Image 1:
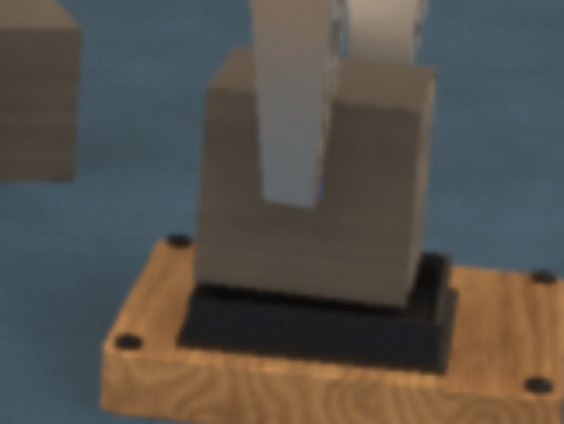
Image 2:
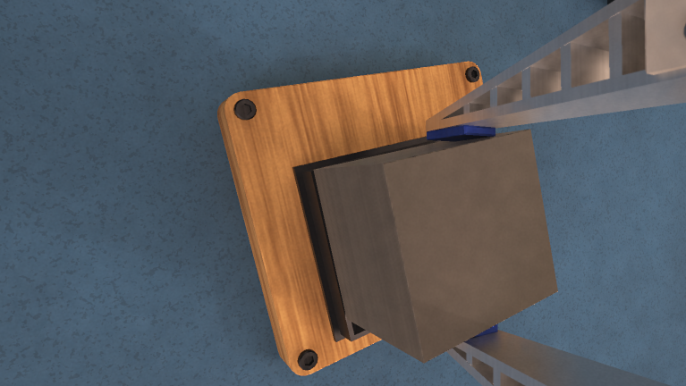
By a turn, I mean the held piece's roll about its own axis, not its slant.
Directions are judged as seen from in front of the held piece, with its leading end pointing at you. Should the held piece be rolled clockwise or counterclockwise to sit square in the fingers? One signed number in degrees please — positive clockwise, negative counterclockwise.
-13
